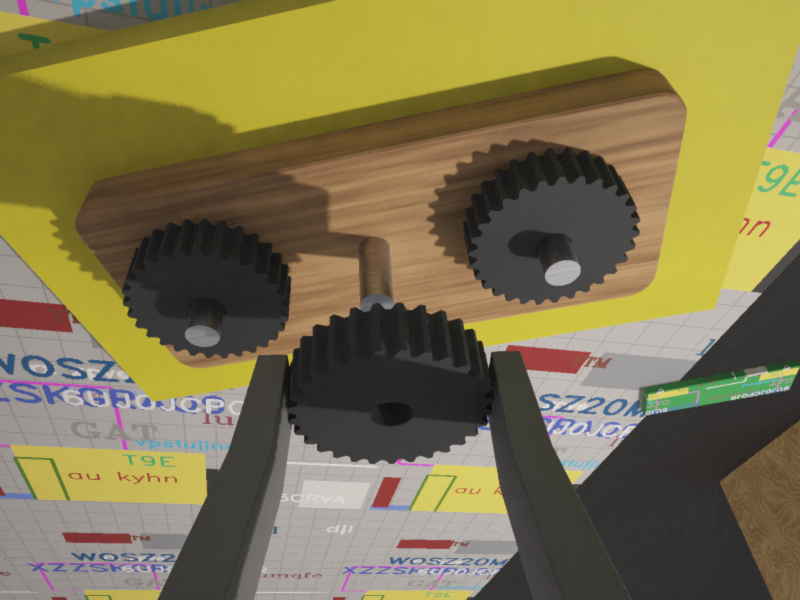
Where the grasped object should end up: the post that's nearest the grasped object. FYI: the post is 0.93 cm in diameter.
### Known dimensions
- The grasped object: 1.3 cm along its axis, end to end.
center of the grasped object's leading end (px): [388, 368]
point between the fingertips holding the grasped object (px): [390, 376]
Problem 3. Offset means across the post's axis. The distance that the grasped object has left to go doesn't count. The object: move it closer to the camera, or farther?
Farther
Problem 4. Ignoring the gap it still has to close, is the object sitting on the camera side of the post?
Yes
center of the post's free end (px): [377, 305]
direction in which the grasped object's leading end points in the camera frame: [-0.06, -0.74, 0.67]
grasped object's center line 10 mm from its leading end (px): [390, 403]
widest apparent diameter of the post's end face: 34 px
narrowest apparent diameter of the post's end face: 23 px
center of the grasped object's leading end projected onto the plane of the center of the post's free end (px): [384, 295]
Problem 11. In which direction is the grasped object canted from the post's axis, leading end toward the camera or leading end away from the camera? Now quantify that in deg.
0°
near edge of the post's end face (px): [376, 293]
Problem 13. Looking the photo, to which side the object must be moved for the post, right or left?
Left
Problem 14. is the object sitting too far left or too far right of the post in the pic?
too far right
